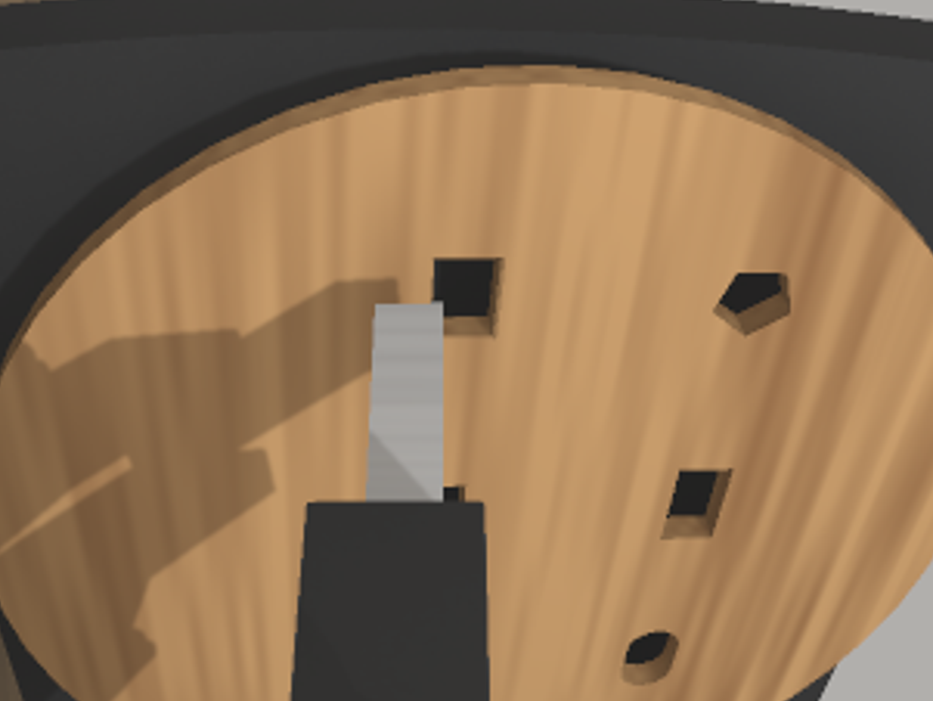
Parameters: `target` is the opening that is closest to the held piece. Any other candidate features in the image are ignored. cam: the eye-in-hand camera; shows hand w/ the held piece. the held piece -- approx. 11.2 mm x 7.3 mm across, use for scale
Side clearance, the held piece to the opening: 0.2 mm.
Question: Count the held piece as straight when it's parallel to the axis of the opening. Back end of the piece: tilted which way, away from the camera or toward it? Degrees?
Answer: Away from the camera, 5°
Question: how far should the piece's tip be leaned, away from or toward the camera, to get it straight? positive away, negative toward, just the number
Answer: +5°
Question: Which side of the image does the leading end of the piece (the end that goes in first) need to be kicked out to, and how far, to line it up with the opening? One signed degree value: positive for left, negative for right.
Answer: 7°
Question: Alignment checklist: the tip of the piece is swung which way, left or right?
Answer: right
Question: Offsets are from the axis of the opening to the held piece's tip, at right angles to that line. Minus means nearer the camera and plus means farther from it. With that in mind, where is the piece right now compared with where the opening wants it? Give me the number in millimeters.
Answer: -1.8 mm
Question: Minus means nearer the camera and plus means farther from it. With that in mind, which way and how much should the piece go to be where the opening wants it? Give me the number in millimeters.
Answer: +1.8 mm
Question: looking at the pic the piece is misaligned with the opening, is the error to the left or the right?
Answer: to the left
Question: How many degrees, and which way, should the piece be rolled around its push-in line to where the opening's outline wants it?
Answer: 4° clockwise.
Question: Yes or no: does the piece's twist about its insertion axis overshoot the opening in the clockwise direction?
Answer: No
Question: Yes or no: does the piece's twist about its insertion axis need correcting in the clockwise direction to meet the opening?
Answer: Yes
